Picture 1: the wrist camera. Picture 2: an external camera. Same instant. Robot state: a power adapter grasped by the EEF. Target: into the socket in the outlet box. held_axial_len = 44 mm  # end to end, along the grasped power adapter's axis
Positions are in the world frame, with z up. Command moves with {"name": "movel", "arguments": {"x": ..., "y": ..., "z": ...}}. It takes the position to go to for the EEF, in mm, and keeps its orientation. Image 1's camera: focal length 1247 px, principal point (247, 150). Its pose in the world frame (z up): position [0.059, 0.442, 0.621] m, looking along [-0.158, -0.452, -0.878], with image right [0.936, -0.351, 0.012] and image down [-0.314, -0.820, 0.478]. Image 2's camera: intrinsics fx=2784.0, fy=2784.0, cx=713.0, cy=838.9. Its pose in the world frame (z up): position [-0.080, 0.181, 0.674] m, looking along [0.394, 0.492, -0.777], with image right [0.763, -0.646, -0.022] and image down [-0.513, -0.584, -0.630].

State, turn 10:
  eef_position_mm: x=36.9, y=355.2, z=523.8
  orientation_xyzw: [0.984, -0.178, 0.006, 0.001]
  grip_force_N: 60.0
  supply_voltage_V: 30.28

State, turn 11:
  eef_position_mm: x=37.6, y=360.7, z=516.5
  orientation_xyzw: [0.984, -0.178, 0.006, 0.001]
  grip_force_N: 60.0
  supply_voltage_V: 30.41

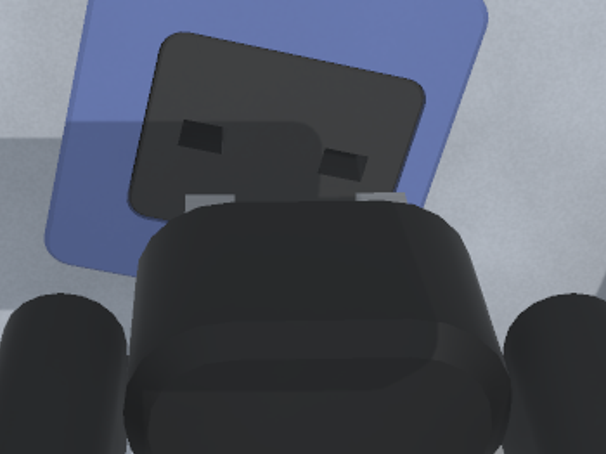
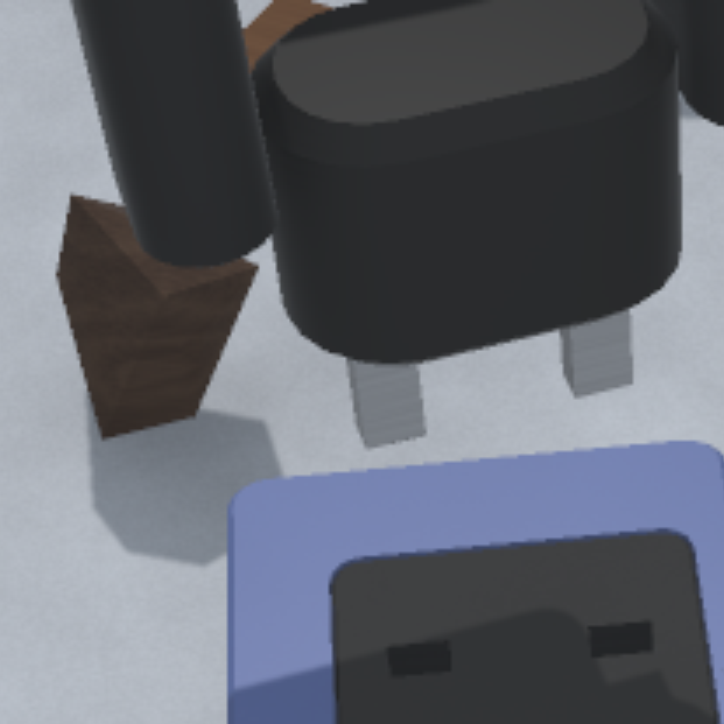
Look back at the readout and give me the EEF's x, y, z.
x=37.6, y=360.7, z=516.5

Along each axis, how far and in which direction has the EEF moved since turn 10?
x=0.7, y=5.5, z=-7.3

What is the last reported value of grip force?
60.0 N
